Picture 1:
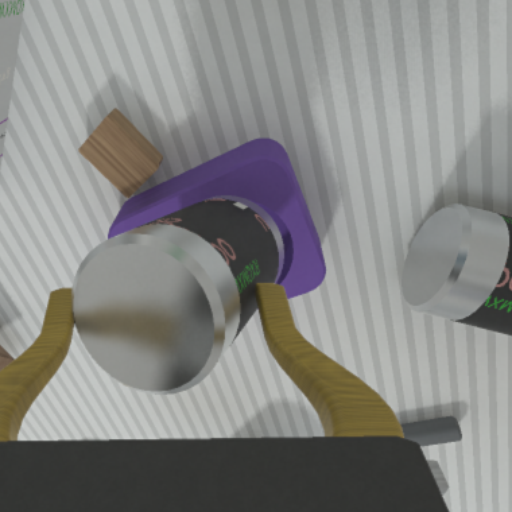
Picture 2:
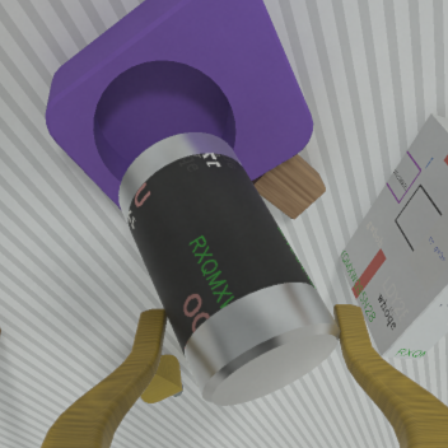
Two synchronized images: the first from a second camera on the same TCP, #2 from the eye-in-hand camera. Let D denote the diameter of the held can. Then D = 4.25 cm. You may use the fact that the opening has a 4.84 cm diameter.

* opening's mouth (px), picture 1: [232, 254]
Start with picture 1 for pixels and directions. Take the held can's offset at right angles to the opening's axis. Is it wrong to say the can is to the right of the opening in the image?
Yes
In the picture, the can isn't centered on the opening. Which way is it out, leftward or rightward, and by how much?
Leftward, 1.8 mm
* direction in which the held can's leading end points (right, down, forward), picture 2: [-0.41, -0.83, 0.37]
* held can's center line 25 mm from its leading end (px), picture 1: [205, 269]
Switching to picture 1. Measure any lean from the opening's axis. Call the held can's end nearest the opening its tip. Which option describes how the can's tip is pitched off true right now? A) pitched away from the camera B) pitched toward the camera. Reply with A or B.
A
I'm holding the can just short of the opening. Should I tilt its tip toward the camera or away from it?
Toward the camera.
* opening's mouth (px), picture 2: [166, 137]
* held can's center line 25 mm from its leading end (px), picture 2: [206, 238]
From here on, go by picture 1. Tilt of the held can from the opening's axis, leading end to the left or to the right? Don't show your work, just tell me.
right
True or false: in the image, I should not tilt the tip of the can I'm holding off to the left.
False
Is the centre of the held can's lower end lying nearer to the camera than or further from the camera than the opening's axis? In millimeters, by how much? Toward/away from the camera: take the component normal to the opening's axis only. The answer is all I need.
8.5 mm nearer
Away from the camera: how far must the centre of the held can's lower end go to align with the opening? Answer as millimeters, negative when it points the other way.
+8.5
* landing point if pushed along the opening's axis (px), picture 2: [174, 159]
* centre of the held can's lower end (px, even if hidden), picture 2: [178, 182]
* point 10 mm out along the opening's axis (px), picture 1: [230, 266]
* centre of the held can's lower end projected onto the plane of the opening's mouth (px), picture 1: [229, 235]
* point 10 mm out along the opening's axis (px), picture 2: [168, 152]
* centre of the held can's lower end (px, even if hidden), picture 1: [227, 252]
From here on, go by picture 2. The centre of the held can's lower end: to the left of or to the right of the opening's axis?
right
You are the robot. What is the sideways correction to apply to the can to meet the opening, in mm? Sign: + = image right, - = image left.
-1.8 mm
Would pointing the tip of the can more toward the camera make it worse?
Yes
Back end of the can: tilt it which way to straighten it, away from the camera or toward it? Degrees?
Toward the camera, 13°
